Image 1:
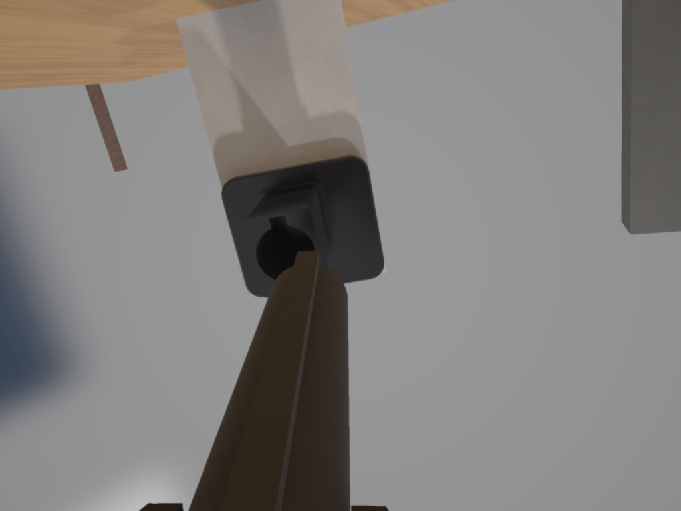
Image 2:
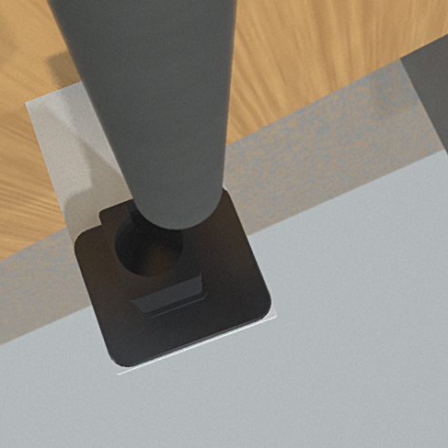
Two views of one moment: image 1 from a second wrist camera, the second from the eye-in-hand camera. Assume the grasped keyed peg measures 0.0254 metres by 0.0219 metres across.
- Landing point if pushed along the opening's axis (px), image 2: (184, 231)
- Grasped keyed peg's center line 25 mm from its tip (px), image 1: (301, 342)
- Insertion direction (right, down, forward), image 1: [0.01, -0.33, 0.95]
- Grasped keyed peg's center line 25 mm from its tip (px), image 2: (170, 144)
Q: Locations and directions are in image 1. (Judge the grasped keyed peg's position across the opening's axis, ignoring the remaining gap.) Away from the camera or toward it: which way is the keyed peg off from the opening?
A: toward
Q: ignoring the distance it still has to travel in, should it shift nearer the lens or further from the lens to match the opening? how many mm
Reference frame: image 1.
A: further from the lens, 4.8 mm
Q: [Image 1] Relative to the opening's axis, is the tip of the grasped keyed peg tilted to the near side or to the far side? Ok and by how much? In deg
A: 0 degrees
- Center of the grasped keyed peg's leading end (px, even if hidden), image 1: (309, 298)
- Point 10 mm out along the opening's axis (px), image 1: (282, 263)
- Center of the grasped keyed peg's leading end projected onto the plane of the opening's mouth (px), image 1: (317, 250)
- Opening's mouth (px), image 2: (148, 242)
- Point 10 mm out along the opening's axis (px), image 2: (145, 235)
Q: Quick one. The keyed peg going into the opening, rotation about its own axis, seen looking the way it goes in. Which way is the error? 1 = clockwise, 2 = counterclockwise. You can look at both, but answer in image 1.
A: 1
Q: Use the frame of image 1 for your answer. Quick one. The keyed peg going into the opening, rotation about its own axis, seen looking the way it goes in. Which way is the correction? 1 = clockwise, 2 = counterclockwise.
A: 2
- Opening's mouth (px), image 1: (285, 254)
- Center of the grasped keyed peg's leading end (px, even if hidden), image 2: (177, 186)
